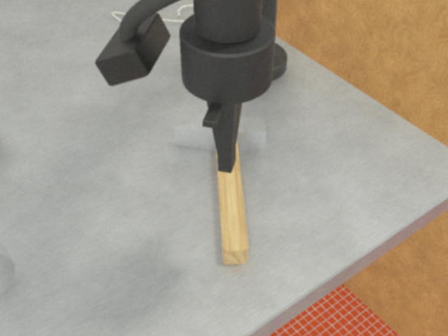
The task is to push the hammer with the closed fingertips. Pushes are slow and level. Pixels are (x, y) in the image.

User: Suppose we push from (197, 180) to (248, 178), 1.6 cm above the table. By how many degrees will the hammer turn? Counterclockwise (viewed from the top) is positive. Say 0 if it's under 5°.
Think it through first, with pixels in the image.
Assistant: In the image, it goes mostly right.
The center of mass is at (228, 139).
The push's line passes below the center of mass.
Pushing right, below the center of mass, turns it counterclockwise.
Answer: 28
